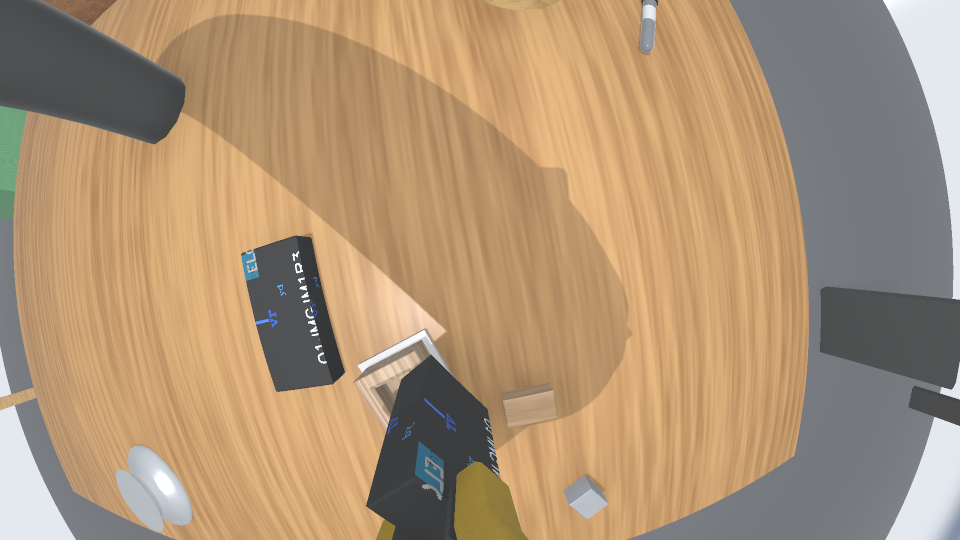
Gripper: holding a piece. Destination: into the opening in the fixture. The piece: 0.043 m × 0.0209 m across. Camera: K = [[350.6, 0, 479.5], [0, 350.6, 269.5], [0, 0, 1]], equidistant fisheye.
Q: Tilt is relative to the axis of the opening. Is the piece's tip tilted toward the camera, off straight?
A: Yes.
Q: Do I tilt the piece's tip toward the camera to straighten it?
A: No.
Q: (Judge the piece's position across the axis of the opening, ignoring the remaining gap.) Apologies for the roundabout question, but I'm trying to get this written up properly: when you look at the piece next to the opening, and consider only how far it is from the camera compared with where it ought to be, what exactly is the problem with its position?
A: It's too close to the camera
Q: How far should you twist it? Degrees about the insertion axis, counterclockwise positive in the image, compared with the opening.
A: -12
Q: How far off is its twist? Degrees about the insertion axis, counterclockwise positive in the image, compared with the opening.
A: +12
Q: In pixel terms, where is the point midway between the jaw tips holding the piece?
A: (442, 508)
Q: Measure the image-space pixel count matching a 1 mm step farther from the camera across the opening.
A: 1.6
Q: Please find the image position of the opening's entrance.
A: (412, 415)
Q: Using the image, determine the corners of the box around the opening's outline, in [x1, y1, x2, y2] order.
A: [373, 372, 451, 454]
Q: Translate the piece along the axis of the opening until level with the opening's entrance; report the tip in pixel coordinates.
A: (445, 391)
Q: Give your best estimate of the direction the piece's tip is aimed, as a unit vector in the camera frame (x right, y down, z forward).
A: [-0.07, -0.16, 0.98]
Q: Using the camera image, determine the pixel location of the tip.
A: (445, 394)
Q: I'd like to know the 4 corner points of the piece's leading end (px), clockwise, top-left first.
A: (403, 378), (431, 355), (485, 408), (458, 428)
